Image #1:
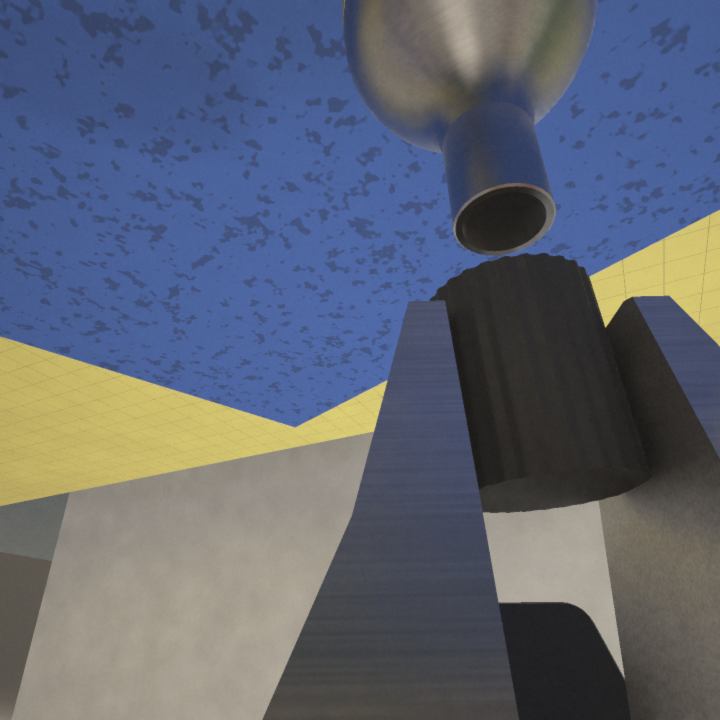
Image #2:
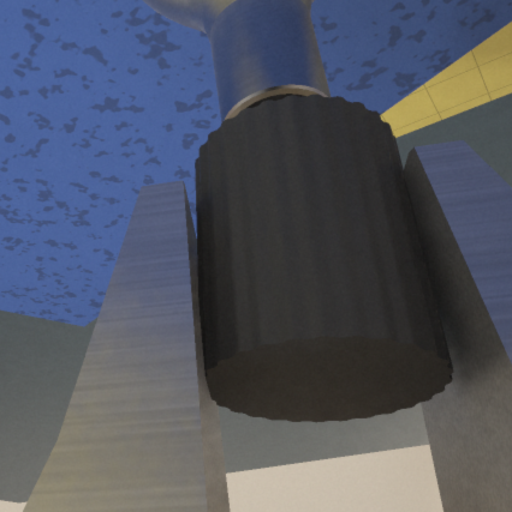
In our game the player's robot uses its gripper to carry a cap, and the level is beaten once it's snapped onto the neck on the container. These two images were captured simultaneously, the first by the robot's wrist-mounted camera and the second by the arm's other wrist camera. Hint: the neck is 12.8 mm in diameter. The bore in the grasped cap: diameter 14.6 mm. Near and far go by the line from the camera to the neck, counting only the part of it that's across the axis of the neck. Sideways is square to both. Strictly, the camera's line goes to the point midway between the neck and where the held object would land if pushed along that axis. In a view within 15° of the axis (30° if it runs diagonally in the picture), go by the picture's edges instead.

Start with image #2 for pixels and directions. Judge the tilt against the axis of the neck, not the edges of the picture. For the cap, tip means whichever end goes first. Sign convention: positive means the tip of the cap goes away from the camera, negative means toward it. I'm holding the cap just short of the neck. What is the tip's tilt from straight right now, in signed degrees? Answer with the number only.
4
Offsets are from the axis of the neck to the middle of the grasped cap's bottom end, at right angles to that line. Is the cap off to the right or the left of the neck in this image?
The right
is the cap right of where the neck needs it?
yes
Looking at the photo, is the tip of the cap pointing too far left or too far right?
It's pointing too far right.
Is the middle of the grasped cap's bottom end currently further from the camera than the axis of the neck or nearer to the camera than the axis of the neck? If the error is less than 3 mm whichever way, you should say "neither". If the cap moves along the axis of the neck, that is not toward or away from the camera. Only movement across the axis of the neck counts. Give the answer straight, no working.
Nearer
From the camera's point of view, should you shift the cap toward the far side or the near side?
The far side
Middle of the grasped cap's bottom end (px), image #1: (505, 302)
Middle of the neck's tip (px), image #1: (503, 223)
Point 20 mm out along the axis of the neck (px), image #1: (531, 359)
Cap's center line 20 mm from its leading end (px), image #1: (541, 456)
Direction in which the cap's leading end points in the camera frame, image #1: [-0.07, -0.89, 0.44]
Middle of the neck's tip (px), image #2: (277, 124)
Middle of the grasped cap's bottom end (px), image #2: (292, 164)
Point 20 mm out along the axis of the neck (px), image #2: (307, 277)
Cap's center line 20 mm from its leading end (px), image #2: (315, 341)
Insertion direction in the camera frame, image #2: [-0.02, -0.87, 0.50]
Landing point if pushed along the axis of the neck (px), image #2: (278, 98)
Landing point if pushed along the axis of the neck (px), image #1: (495, 247)
